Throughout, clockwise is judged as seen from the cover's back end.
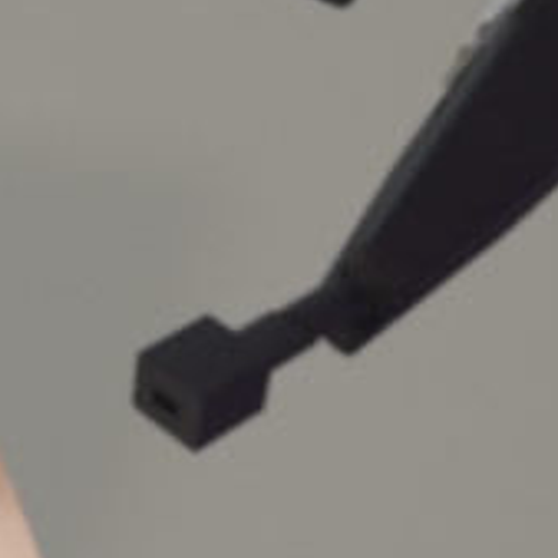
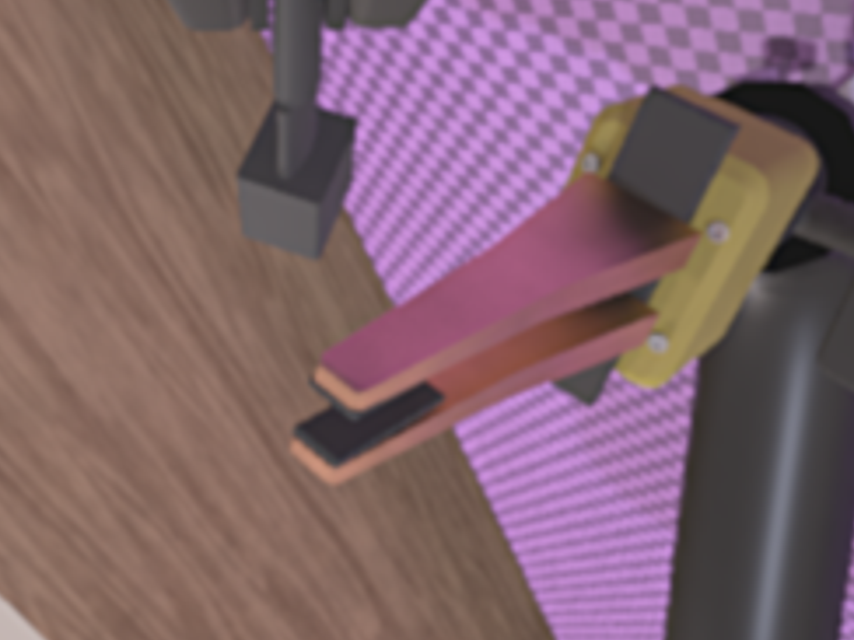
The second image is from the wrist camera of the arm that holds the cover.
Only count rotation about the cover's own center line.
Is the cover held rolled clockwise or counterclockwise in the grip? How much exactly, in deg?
22 deg clockwise

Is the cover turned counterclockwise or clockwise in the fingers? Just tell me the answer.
clockwise

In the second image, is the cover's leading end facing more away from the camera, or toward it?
away
